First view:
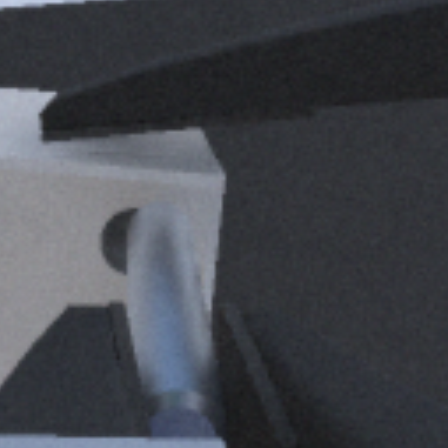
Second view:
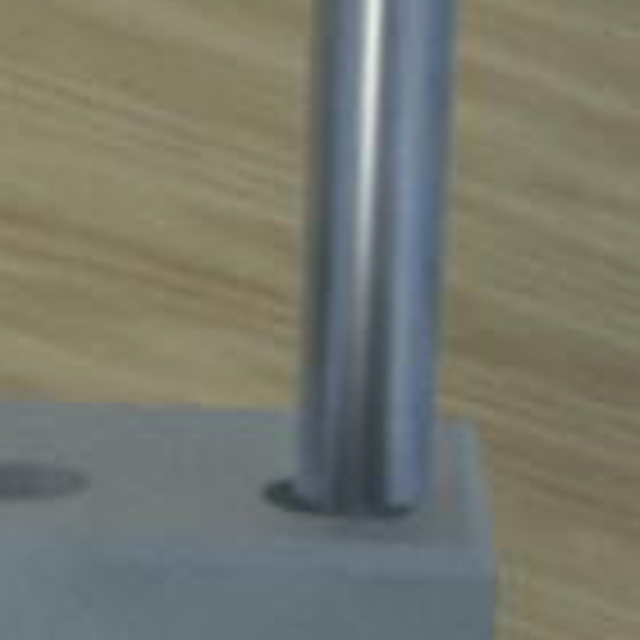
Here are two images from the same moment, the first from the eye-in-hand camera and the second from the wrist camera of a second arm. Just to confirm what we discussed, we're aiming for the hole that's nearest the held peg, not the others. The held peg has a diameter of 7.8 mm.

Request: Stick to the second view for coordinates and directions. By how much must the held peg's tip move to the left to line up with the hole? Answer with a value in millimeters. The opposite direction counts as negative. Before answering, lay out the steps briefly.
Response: Tip at (361, 506), hole at (333, 495)
Gap along the axis ≈ 0.2 mm
Pushed straight in, it lands at (361, 510)
Its miss has a component of 28.5 px to the right
Scale that way ≈ 17.68 px/mm
Offset = 28.5 / 17.68 = 1.6 mm
=> 1.6

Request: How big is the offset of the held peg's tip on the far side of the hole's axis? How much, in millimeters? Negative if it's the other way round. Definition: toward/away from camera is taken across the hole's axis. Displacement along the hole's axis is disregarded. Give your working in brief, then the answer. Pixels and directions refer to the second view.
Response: The second view: tip at (361, 506), hole at (333, 495)
The first view: tip at (159, 231), hole at (135, 242)
Let g be the gap along the axis, d the offset away from the second view's camera, and s the offset to the right in the second view
s ≈ 1.6 mm
In the second view it looks -0.6 mm out along the axis: 0.96 g + 0.28 d = -0.6
In the first view it looks 3.1 mm across the axis (right is positive): -0.97 d + 0.25 s = 3.1
Solving: g = 0.2 mm, d = -2.8 mm
=> -2.8
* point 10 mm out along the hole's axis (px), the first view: (138, 261)
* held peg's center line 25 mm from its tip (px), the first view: (164, 281)
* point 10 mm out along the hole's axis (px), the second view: (340, 327)
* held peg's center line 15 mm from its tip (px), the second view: (373, 244)
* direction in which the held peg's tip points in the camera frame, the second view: [0.01, 0.97, 0.24]
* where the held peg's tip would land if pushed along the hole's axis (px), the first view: (159, 231)

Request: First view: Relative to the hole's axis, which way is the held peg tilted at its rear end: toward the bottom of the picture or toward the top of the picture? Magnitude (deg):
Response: 0 deg

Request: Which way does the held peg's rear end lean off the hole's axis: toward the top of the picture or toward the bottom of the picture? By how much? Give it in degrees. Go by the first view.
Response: 0 deg

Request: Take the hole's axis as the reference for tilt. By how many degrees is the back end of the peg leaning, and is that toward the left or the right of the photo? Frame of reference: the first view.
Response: 2°, toward the left.

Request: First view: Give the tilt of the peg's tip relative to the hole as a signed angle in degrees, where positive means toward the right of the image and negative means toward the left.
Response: +2°
